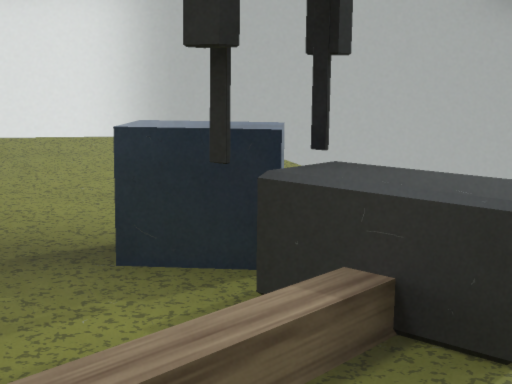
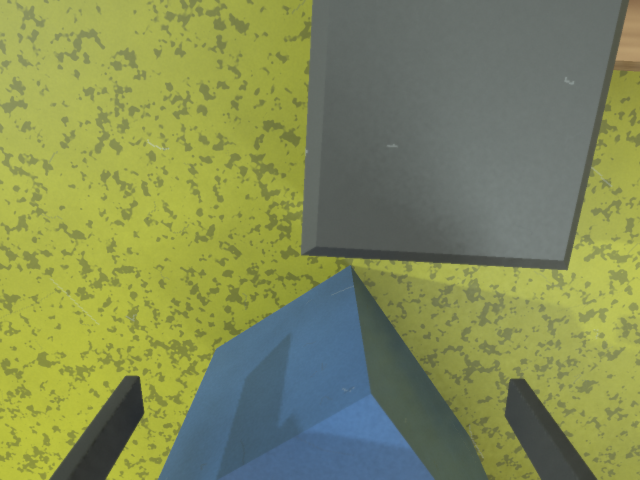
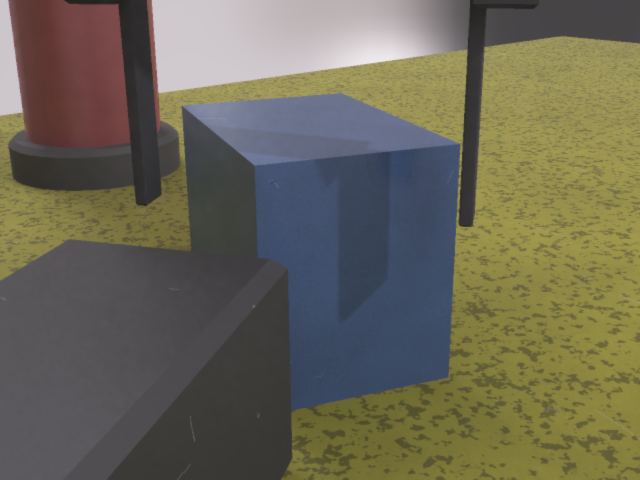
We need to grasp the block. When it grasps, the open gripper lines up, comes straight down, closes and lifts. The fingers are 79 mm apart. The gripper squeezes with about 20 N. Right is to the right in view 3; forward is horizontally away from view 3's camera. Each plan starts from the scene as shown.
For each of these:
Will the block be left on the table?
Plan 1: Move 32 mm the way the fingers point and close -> Yes.
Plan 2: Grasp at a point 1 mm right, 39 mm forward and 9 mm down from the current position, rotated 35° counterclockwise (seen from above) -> No.
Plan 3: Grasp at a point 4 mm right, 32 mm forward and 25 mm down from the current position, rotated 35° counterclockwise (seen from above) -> No.
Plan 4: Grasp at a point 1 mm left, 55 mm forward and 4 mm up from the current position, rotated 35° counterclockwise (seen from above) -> No.
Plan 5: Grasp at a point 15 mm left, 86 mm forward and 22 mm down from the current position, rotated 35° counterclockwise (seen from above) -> Yes.
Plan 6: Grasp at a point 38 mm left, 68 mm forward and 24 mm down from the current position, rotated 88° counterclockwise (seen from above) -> Yes.
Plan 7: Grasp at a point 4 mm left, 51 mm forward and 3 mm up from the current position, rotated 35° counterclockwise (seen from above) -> No.
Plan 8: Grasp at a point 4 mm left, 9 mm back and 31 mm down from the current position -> Yes.
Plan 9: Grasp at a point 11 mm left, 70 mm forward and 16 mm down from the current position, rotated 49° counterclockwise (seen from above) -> No.
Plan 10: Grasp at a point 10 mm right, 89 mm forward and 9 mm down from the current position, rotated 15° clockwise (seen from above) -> Yes.
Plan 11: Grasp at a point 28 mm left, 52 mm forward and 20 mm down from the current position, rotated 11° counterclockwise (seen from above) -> Yes.
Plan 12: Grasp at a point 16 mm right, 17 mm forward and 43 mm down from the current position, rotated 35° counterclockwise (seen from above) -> No.
